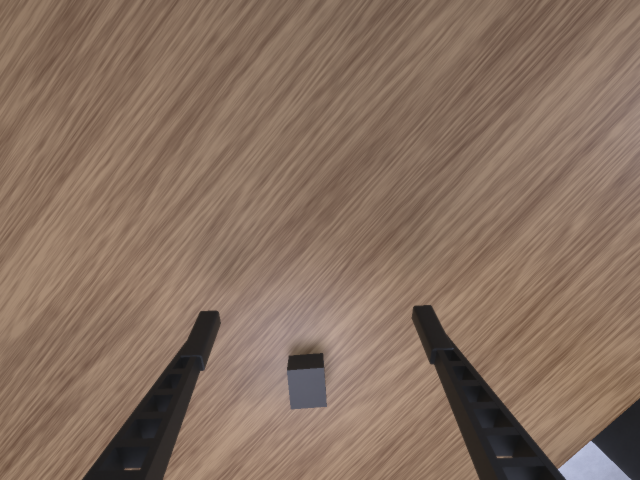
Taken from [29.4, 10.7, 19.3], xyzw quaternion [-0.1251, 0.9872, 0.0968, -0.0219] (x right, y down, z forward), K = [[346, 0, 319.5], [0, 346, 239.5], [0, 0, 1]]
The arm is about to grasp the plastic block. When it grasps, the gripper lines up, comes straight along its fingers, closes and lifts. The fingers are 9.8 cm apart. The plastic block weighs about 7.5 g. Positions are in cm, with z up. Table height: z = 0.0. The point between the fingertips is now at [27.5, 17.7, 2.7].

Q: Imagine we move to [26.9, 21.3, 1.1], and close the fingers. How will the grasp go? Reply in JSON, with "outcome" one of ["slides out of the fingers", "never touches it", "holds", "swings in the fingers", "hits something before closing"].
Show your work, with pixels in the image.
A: Open fingertips: [225, 364] and [395, 360]
Their height above the table: 1.1 cm
Way in: clear.
The fingers overlap it by 0.6 cm from their tips.
Width at the pads: 2.0 cm
Once gripped, the pads press on it head-on.
Weight: about 7.5 g
Center of mass: [307, 380]
The pads can hold that.
Answer: {"outcome": "holds"}

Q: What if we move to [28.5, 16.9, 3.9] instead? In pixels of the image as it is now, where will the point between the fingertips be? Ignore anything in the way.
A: [299, 305]
